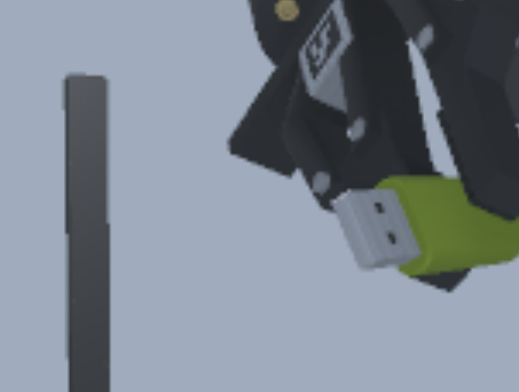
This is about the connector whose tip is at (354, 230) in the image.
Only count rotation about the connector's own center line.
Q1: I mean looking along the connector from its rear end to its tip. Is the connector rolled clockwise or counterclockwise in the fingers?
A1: Counterclockwise
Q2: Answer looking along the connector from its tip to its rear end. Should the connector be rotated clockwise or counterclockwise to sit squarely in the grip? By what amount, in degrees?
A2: Counterclockwise, 17°
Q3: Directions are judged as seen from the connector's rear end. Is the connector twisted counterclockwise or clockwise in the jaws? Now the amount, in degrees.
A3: Counterclockwise, 17°
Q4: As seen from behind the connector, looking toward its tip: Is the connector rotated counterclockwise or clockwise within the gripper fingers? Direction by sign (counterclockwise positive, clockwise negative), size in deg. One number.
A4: 17
